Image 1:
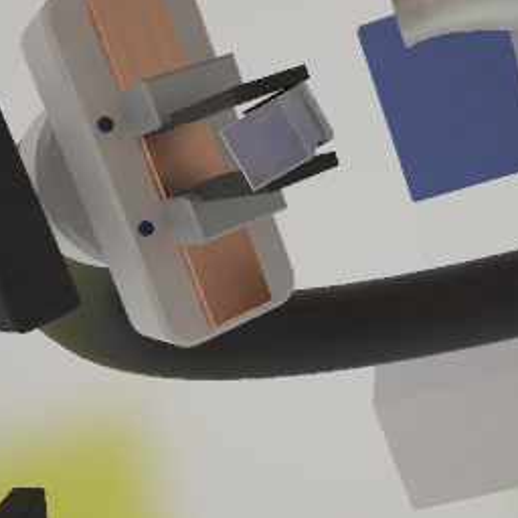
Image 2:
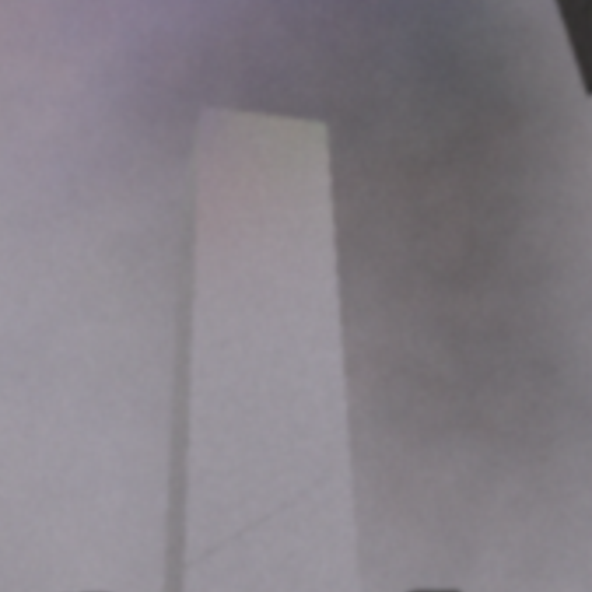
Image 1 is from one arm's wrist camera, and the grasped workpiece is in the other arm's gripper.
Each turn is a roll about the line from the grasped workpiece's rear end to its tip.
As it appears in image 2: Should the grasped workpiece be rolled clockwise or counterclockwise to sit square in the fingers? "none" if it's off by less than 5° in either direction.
Counterclockwise
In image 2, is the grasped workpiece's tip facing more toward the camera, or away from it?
Away
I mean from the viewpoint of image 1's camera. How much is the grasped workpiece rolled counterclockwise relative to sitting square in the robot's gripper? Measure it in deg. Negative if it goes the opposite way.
11
